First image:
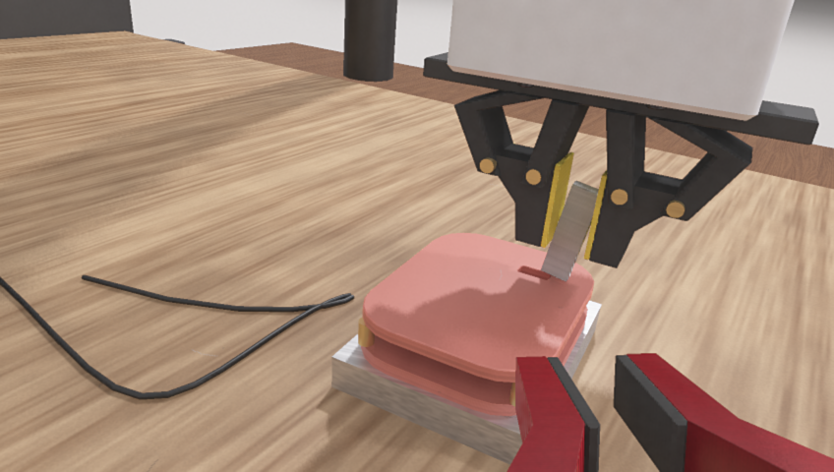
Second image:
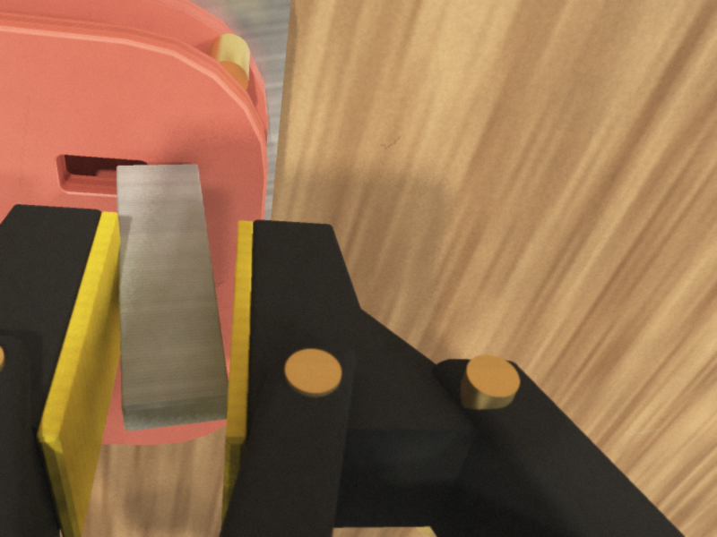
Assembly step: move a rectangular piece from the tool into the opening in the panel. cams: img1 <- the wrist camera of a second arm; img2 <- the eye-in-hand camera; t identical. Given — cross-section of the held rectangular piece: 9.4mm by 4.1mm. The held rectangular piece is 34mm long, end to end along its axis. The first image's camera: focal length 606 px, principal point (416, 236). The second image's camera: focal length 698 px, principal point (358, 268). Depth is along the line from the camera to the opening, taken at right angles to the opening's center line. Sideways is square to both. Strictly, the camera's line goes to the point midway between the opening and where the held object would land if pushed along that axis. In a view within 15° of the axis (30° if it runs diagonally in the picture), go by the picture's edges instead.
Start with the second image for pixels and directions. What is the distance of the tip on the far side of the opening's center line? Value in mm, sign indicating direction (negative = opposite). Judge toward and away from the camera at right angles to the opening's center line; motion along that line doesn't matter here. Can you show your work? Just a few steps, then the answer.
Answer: The second image: tip at (158, 176), opening at (103, 177)
The first image: tip at (554, 273), opening at (534, 272)
Let g be the gap along the axis, d the offset away from the second image's camera, and s the offset to the right in the second image
s ≈ 6.0 mm
In the second image it looks -2.1 mm out along the axis: 0.6 g + 0.8 d - 0.04 s = -2.1
In the first image it looks 0.8 mm out along the axis: 0.89 g - 0.41 d - 0.22 s = 0.8
Solving: g = 1.0 mm, d = -3.1 mm
=> -3.1
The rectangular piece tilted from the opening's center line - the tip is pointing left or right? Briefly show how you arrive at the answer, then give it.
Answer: Tip at (158, 176)
30 mm back along its center line: (174, 379)
If it were straight, that would be at (118, 366)
The difference has a component of 59.0 px right
At about 11.16 px/mm, that's 59.0 / 11.16 = 5.3 mm
Its tail end leans asin(5.3 / 30) = 10° that way, so its tip points left
=> Left
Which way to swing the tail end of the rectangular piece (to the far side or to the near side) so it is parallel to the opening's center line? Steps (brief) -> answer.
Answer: If it were straight, the rectangular piece would be seen about 36° from end-on
It's seen about 39° from end-on
Its tail end leans 39 - 36 = 3° to the far side, so its tip points to the near side
=> Near side
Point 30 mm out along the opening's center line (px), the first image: (549, 190)
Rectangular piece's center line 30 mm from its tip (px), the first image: (584, 198)
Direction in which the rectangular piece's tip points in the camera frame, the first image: [-0.18, 0.82, 0.55]
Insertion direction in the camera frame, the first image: [-0.07, 0.90, 0.43]
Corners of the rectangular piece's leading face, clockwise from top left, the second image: (116, 163), (197, 162), (197, 188), (118, 190)
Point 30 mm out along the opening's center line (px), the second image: (45, 365)
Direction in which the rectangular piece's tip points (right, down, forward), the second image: [-0.24, -0.73, 0.65]
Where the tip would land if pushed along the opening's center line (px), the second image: (159, 171)
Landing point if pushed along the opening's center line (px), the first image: (554, 276)
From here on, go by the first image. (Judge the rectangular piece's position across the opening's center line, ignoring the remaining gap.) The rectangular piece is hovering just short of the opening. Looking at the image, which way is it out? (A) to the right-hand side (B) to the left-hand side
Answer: A
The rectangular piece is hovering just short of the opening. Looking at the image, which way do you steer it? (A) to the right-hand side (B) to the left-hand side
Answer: B
